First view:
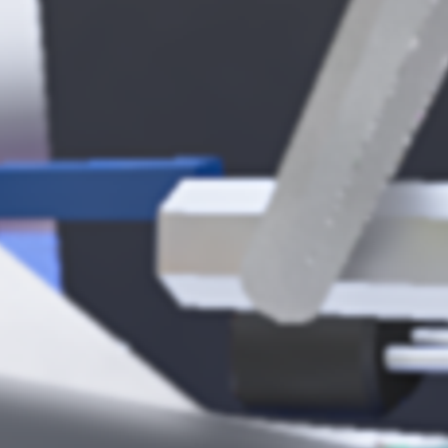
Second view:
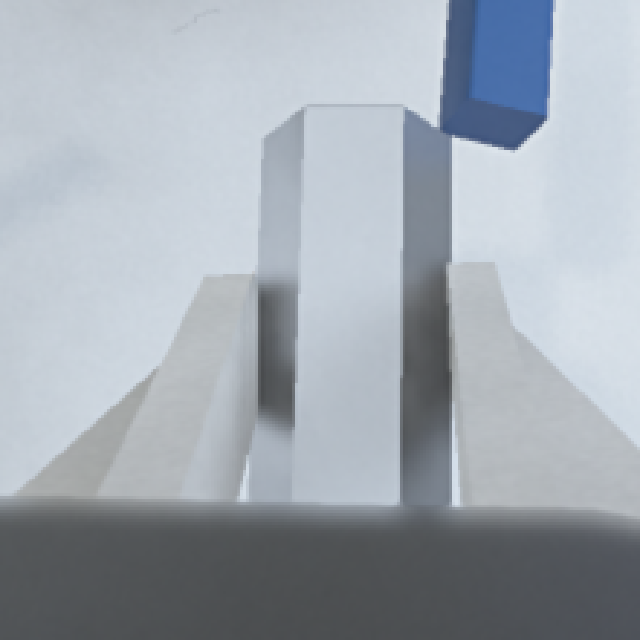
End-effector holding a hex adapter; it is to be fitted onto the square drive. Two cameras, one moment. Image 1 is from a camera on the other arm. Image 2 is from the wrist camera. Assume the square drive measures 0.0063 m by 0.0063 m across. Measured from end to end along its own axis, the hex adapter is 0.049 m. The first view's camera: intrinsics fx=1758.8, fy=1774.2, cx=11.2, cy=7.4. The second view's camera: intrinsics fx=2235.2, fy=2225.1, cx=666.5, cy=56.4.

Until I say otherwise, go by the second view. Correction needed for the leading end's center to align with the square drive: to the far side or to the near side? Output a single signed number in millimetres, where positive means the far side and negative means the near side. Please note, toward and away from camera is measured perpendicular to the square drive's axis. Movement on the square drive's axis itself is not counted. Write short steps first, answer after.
The second view: leading end at [357, 135], square drive at [492, 125]
The first view: leading end at [181, 242], square drive at [210, 189]
Let g be the gap along the axis, d the offset away from the second view's camera, and s the offset to the right in the second view
s ≈ -9.7 mm
In the second view it looks 1.3 mm out along the axis: 0.89 g + 0.46 d + 0.02 s = 1.3
In the first view it looks 5.8 mm across the axis (down is positive): 0.9 d - 0.43 s = 5.8
Solving: g = 0.7 mm, d = 1.8 mm
=> -1.8
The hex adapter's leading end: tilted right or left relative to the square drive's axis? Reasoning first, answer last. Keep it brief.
Leading end at [357, 135]
20 mm back along its center line: [352, 400]
If it were straight, that would be at [332, 394]
The difference has a component of 19.8 px right
At about 14.7 px/mm, that's 19.8 / 14.7 = 1.3 mm
Its tail end leans asin(1.3 / 20) = 4° that way, so its leading end points left
=> Left
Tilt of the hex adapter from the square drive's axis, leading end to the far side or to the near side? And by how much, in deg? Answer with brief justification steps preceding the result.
If it were straight, the hex adapter would be seen about 63° from end-on
It's seen about 67° from end-on
Its tail end leans 67 - 63 = 4° to the far side, so its leading end points to the near side
=> 4° to the near side
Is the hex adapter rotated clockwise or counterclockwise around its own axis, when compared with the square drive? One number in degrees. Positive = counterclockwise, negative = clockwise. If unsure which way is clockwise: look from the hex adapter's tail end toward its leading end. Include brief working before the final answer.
Across its leading end, its midline runs from [268, 135] to [446, 134]
Matched to the square drive, that would run from [272, 122] to [440, 147]
So it's rolled about 22° counterclockwise
=> 22
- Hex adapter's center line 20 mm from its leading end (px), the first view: [350, 248]
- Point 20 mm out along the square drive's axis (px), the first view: [368, 187]
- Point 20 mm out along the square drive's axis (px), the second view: [476, 384]
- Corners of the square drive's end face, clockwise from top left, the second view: [468, 97], [550, 117], [516, 151], [436, 133]
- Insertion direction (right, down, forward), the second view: [0.02, -0.87, 0.49]
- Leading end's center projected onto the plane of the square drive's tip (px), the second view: [358, 126]
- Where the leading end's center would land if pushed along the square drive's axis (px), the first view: [175, 242]
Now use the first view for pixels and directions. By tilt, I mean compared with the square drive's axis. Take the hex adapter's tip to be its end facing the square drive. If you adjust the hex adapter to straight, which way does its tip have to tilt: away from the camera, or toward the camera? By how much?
Away from the camera, 5 degrees
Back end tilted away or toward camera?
away
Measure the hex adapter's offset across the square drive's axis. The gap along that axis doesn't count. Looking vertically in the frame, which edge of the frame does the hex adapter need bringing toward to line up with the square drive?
The top edge
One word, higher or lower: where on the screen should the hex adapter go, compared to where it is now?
higher
